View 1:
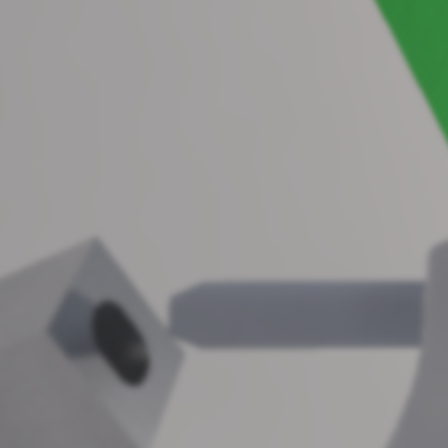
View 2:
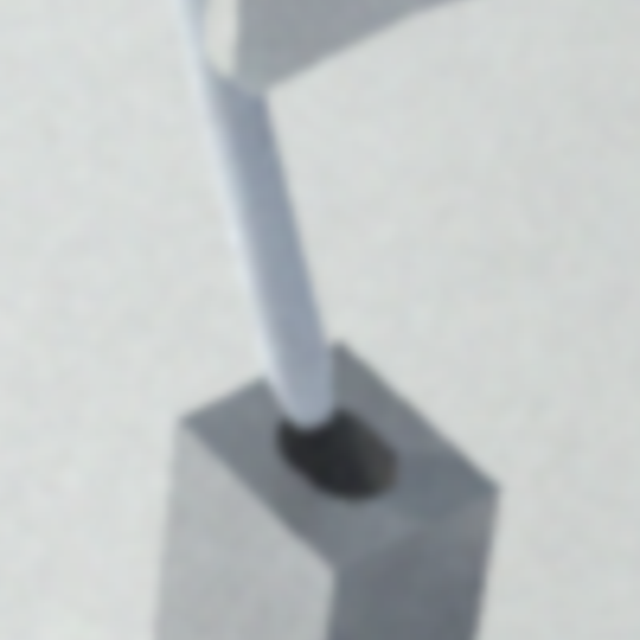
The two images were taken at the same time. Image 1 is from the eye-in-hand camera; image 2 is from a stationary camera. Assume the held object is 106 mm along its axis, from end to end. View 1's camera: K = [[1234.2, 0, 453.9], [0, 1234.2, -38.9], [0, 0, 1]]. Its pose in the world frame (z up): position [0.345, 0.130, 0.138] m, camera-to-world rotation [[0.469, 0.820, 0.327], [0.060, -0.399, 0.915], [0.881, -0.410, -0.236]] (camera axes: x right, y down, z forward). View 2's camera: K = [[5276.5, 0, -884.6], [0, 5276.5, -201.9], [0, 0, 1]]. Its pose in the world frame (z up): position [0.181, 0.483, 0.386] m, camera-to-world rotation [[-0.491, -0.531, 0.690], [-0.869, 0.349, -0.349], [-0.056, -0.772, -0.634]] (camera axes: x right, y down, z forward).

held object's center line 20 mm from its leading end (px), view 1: (328, 314)
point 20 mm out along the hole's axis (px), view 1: (255, 287)
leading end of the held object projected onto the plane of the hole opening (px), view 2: (303, 460)
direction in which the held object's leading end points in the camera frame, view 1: [-1.00, 0.02, 0.05]
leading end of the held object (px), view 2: (309, 411)
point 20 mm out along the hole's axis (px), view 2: (358, 289)
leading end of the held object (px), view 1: (171, 315)
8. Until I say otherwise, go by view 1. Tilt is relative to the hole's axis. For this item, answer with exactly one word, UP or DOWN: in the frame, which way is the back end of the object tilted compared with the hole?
DOWN
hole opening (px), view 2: (337, 453)
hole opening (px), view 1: (121, 343)
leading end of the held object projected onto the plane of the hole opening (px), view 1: (132, 331)
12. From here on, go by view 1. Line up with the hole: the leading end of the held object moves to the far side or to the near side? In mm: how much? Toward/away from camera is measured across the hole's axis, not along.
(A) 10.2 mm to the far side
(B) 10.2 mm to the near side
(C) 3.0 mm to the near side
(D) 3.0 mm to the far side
C
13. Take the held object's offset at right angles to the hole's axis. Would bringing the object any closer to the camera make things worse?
No
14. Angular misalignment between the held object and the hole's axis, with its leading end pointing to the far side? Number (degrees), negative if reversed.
-15
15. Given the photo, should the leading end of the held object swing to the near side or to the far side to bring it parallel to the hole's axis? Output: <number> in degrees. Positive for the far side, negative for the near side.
15
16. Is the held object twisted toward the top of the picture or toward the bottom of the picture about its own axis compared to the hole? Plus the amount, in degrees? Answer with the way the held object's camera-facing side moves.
up, 27°
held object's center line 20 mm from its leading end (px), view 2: (257, 204)
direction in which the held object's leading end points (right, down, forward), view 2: [0.28, 0.92, 0.28]
